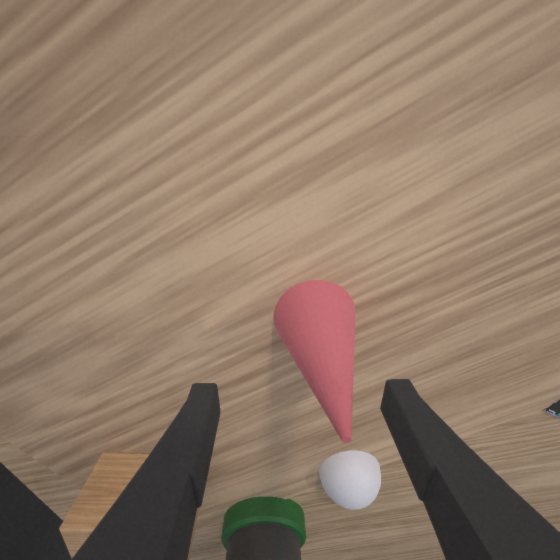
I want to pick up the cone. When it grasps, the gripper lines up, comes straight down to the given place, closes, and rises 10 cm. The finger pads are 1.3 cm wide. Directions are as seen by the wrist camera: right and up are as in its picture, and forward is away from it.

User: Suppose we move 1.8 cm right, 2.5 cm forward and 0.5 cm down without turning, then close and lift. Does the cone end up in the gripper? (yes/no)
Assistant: yes

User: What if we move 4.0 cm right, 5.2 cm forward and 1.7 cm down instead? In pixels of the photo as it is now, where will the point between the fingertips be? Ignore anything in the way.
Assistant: [363, 387]

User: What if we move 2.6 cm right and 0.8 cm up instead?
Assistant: [367, 376]
